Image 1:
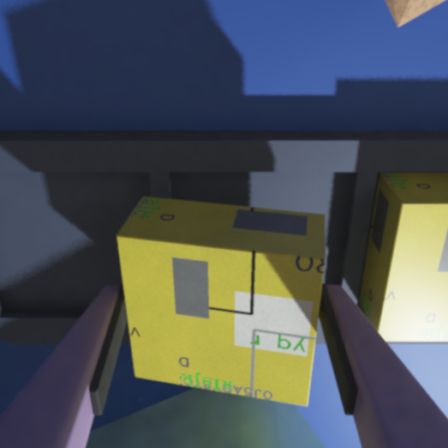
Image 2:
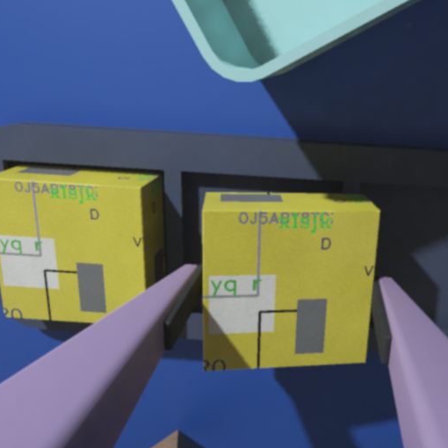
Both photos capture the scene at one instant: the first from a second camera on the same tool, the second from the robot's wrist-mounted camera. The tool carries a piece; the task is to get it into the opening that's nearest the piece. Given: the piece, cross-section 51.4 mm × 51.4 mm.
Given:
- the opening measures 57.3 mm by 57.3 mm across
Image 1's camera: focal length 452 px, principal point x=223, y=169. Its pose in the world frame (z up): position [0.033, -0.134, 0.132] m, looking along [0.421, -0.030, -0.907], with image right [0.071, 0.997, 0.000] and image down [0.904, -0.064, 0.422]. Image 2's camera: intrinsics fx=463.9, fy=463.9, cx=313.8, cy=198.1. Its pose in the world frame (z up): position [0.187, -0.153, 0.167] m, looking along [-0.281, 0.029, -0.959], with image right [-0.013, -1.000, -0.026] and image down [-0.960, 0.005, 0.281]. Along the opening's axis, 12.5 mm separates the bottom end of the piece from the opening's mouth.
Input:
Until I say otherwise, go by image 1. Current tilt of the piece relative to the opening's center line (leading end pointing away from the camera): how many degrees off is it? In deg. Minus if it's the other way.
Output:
-1
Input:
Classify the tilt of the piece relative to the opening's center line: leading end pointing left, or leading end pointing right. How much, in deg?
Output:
right, 11°
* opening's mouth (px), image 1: x=260, y=250
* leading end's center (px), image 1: x=230, y=277
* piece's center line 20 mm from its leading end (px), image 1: x=217, y=325
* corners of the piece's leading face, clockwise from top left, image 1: x=143, y=195, x=325, y=213, x=309, y=350, x=156, y=327
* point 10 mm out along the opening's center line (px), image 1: x=262, y=269
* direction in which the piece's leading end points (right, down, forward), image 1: [0.19, -0.44, 0.88]
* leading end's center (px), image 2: x=283, y=265
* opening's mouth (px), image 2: x=259, y=251
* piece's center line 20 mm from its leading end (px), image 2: x=290, y=292
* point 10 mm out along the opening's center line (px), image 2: x=256, y=262
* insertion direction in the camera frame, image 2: [0.03, -0.28, 0.96]
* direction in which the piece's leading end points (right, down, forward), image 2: [-0.17, -0.26, 0.95]
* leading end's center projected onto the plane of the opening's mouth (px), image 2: x=286, y=251
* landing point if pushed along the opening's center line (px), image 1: x=230, y=252
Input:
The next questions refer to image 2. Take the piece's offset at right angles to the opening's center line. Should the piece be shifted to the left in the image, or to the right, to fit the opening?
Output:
It should be shifted to the left.
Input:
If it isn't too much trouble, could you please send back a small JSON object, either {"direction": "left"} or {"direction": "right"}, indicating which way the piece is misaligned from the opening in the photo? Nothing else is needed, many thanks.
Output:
{"direction": "right"}
